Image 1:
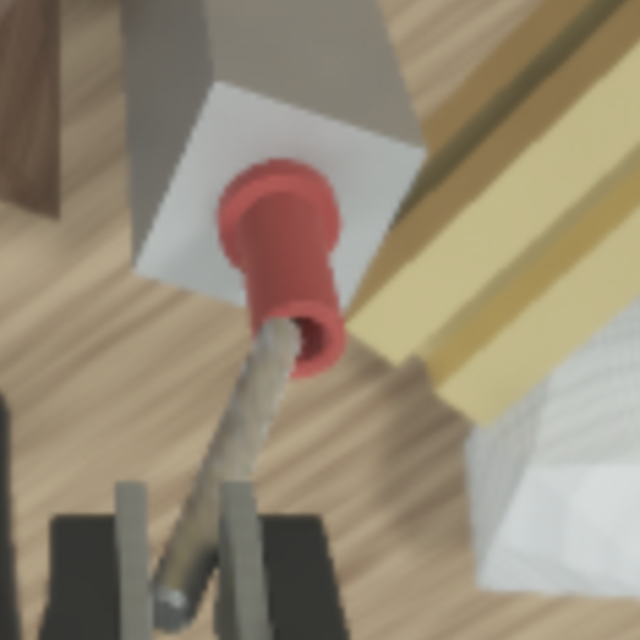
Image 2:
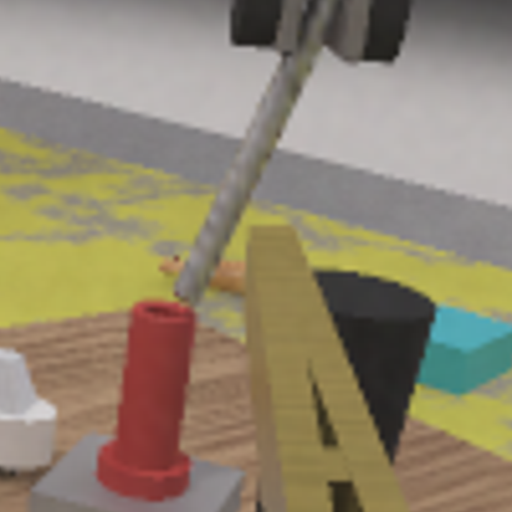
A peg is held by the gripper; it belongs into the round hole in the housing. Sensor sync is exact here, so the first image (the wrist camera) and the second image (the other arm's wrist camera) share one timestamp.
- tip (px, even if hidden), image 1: (281, 333)
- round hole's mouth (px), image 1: (299, 342)
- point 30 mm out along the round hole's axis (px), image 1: (334, 539)
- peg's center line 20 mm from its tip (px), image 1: (238, 439)
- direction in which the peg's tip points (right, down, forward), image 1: [0.28, -0.54, 0.79]
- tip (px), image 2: (184, 299)
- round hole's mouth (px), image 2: (165, 309)
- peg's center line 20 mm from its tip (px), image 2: (246, 169)
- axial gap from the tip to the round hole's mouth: 2.6 mm
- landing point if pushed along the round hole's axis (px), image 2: (182, 317)
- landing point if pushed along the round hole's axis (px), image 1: (279, 319)
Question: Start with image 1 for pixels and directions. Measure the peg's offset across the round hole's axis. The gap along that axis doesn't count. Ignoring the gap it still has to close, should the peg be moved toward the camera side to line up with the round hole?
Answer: No
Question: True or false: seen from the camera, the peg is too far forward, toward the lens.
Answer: True
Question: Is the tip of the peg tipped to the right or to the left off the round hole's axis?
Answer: right
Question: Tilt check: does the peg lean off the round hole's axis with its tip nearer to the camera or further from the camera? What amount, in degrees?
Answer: 8° further
